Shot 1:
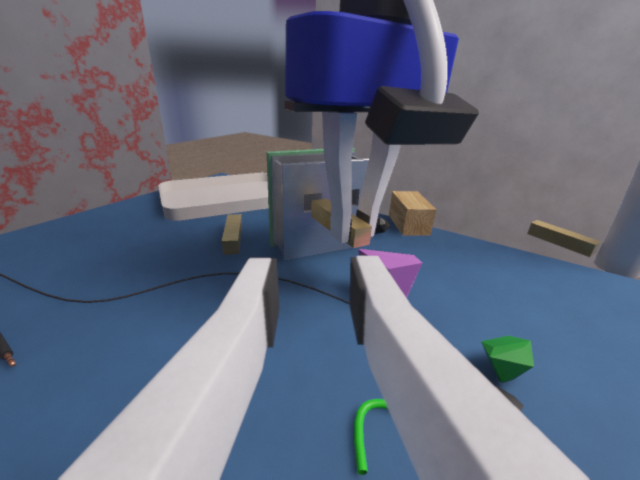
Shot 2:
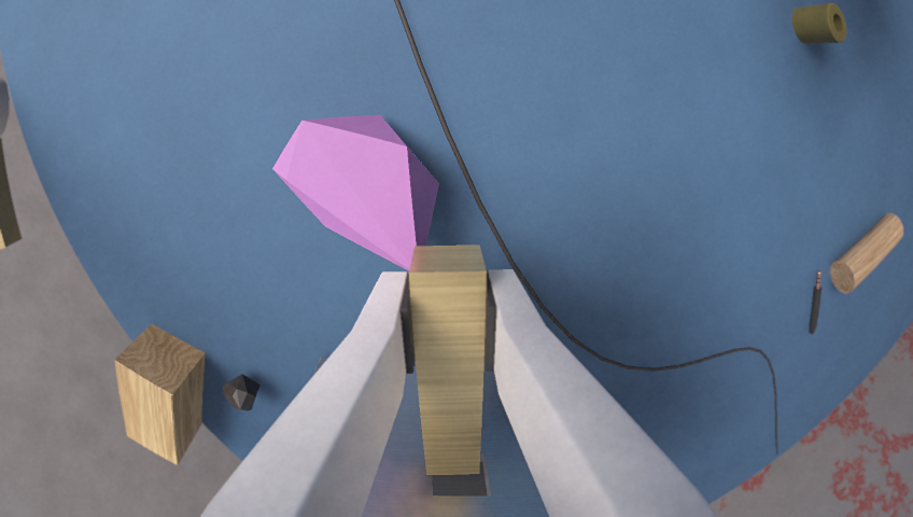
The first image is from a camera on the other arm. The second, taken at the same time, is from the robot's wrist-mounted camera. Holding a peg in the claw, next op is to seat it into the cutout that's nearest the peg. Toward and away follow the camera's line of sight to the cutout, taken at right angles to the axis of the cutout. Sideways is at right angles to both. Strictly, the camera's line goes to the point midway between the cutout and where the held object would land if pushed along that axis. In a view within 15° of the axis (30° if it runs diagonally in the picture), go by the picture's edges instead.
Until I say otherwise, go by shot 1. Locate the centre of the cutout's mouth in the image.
[312, 202]
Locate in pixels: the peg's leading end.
[318, 207]
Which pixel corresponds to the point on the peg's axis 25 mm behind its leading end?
[332, 216]
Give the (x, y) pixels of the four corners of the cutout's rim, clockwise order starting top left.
[304, 194], [322, 192], [321, 210], [303, 212]
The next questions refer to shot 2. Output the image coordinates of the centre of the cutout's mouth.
[460, 473]
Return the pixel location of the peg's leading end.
[452, 455]
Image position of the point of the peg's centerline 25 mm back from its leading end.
[450, 404]
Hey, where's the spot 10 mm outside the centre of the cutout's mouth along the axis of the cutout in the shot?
[463, 457]
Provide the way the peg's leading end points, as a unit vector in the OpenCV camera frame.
[0.01, 0.94, 0.35]
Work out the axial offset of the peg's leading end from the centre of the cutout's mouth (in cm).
0.74 cm
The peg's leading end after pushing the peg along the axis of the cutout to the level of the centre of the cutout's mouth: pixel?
[450, 467]
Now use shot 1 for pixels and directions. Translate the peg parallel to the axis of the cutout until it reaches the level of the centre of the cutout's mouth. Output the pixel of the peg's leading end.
[315, 205]
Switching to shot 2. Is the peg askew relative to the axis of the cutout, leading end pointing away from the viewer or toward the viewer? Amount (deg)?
away, 1°
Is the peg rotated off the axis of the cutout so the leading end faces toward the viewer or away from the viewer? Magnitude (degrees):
away, 1°
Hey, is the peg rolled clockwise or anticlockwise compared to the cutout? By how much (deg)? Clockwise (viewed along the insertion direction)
clockwise, 1°
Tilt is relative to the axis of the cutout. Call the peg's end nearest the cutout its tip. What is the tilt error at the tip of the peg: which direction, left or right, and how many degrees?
Right, 7°
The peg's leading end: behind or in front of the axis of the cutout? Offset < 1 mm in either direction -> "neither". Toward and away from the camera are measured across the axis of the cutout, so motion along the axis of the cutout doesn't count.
behind
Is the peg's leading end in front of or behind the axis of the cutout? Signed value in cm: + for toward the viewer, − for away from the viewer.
-0.21
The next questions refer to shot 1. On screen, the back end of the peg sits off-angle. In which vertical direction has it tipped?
Up
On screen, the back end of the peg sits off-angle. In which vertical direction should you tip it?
Down
